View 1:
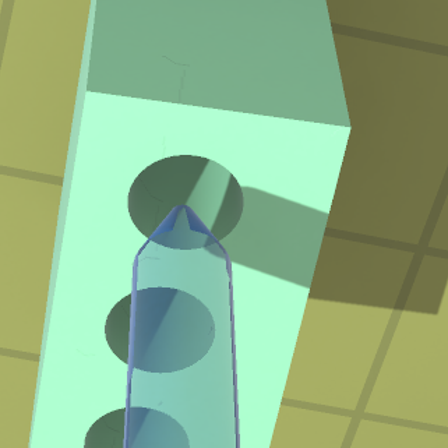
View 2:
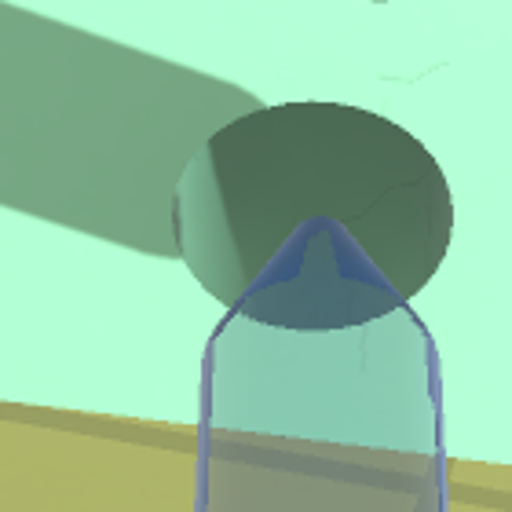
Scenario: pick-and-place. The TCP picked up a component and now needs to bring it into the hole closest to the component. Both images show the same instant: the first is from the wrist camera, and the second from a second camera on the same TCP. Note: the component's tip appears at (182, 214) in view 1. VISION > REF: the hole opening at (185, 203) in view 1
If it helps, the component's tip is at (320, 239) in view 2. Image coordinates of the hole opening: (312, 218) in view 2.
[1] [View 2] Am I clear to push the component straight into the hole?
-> Yes. It's lined up and straight, so slide it straight in.
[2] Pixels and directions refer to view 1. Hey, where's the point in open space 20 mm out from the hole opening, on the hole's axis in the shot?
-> (186, 343)
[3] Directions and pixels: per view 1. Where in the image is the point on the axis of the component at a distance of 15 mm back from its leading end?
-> (182, 317)
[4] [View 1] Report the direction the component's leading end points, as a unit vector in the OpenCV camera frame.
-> [0.00, -0.43, 0.90]
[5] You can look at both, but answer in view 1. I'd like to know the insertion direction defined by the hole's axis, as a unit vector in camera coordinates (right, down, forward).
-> [0.00, -0.43, 0.90]
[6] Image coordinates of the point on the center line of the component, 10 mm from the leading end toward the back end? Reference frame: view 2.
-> (320, 400)
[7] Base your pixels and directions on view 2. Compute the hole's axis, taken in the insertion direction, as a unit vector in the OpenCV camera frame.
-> [0.00, -0.43, 0.90]
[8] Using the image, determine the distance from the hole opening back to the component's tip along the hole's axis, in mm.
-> 1.6
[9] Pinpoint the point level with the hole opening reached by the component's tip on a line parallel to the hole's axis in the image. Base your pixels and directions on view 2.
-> (320, 215)
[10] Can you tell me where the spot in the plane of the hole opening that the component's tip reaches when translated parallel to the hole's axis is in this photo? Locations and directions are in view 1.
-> (182, 204)
